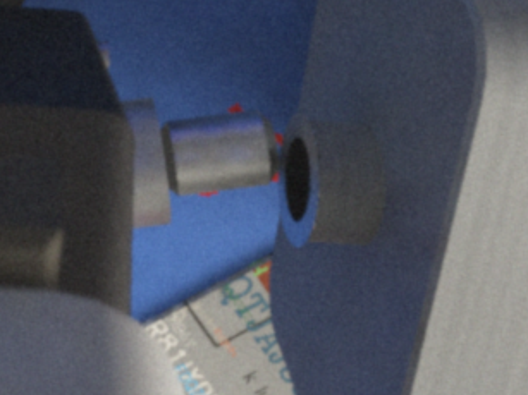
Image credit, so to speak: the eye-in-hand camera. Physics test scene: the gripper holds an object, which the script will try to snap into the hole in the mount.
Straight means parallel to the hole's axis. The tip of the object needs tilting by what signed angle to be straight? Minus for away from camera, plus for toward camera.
-6°
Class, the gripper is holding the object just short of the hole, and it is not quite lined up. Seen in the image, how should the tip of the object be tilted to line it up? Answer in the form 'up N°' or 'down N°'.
down 11°
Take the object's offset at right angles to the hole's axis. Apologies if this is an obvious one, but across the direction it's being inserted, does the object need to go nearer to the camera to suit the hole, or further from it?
nearer
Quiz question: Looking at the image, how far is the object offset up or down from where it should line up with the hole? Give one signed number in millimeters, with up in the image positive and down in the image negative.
+3.8 mm
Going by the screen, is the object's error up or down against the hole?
The error is up on the screen.
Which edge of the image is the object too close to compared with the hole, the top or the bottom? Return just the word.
top
